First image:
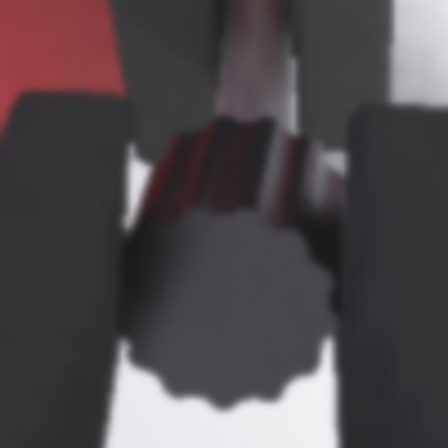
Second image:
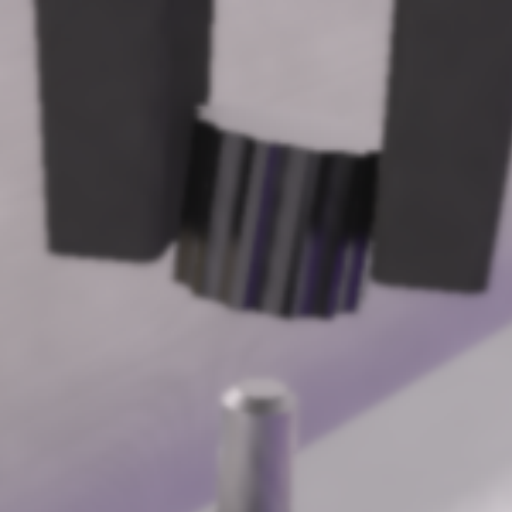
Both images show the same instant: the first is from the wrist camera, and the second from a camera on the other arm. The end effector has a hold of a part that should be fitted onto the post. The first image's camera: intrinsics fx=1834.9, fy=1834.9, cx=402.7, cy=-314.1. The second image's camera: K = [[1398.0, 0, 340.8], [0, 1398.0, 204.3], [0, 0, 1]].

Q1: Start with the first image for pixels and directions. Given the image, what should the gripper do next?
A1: Swing the part's back end 6 degrees right, pivoting on its leading end. Shift the part 2.1 mm away from the camera. Then push it straight on.
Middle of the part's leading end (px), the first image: (247, 208)
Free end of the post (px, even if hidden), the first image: (252, 171)
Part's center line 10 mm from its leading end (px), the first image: (229, 284)
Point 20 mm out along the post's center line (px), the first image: (246, 312)
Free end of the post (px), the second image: (261, 387)
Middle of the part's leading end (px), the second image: (268, 286)
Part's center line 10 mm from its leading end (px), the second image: (288, 165)
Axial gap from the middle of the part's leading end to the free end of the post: 9.5 mm
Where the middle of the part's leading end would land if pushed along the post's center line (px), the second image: (261, 397)
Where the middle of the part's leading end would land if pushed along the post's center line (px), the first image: (249, 147)
